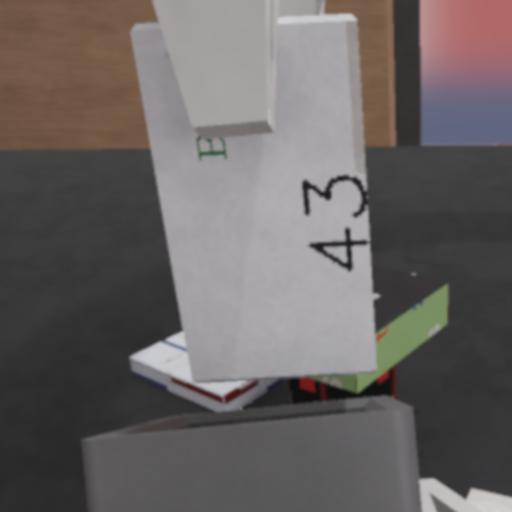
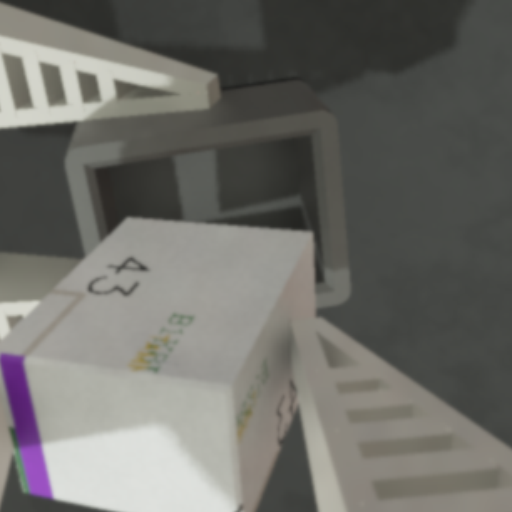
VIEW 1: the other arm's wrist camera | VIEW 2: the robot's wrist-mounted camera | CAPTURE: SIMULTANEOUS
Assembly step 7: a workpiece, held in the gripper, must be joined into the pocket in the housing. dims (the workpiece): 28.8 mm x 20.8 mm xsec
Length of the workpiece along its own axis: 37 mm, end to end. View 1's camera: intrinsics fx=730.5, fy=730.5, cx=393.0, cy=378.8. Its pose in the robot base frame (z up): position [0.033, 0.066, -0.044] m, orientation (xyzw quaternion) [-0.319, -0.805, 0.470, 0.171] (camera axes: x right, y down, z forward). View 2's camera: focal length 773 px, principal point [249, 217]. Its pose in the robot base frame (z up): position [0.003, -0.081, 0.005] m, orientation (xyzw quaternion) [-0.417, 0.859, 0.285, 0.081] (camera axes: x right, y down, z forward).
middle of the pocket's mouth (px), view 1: [266, 413]
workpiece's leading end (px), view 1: [294, 333]
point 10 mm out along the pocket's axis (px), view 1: [259, 337]
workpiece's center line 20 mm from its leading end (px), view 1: [277, 177]
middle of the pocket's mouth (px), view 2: [215, 231]
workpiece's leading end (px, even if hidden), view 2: [223, 284]
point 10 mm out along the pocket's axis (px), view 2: [221, 257]
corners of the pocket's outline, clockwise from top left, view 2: [93, 170], [313, 136], [326, 285], [124, 319]
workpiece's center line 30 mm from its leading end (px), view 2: [140, 408]
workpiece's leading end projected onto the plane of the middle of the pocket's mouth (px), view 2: [218, 256]
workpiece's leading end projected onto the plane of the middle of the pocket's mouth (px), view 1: [301, 409]
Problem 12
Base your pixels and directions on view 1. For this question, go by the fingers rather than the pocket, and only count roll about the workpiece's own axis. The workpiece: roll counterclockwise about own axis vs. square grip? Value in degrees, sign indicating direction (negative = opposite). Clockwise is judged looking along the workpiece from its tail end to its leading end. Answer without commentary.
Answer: 0.3
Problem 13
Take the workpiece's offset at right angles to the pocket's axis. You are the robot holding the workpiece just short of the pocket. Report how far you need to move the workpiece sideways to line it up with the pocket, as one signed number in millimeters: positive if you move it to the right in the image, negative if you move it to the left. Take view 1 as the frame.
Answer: -4.6 mm
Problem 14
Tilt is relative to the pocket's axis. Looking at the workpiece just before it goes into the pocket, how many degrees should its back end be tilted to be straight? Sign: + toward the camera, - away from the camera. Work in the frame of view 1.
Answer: -24.5°
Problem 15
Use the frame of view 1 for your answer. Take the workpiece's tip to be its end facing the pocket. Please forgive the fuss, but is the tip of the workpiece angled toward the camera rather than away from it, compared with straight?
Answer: No
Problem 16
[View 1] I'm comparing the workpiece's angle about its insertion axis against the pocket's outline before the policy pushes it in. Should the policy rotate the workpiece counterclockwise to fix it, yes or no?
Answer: Yes.
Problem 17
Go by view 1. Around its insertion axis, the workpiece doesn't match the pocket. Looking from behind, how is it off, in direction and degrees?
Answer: Clockwise by 3.5°
